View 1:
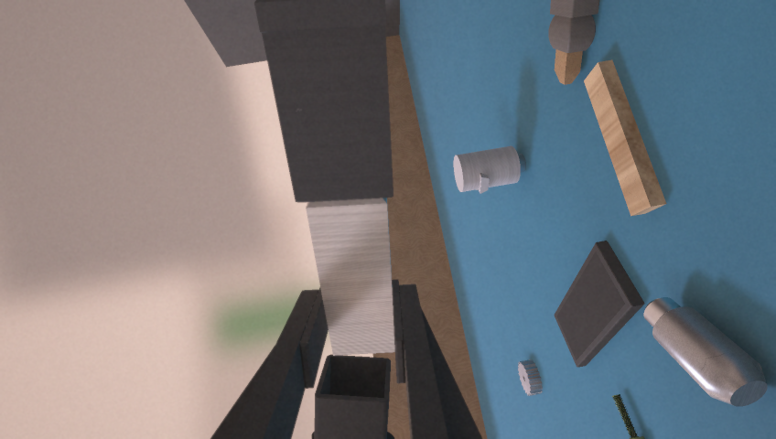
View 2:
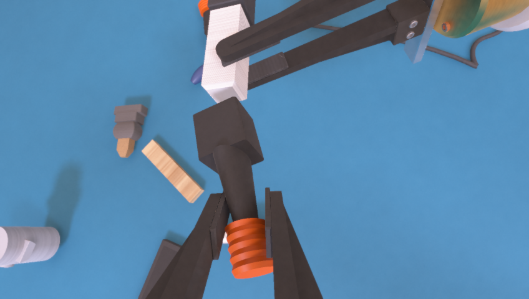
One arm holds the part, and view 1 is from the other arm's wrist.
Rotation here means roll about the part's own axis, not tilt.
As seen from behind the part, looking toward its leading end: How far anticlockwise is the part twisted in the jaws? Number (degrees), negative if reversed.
19

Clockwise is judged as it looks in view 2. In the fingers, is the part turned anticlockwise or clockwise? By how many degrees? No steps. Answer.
19° anticlockwise

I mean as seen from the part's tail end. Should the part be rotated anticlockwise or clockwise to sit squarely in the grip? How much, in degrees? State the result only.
19° clockwise

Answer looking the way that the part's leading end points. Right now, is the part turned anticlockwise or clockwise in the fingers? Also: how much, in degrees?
19° anticlockwise
